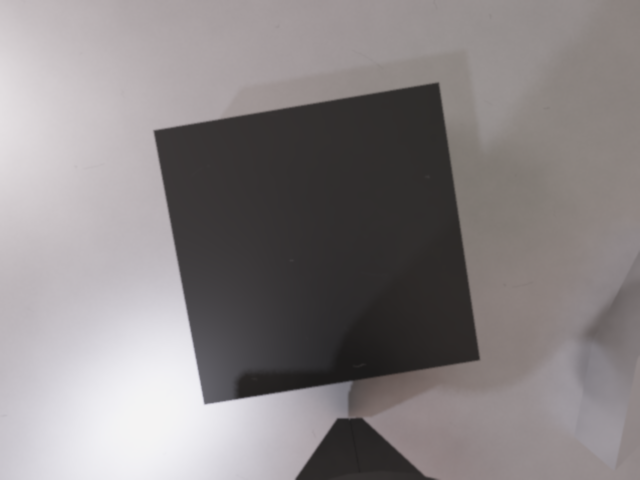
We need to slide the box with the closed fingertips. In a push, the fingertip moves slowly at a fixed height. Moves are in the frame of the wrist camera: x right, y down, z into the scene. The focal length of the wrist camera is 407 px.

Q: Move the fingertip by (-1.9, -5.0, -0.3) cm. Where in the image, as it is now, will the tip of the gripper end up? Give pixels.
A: (298, 293)

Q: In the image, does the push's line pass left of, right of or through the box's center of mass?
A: Left of it

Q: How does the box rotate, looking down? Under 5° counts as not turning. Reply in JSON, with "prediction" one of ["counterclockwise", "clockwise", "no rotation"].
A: {"prediction": "clockwise"}
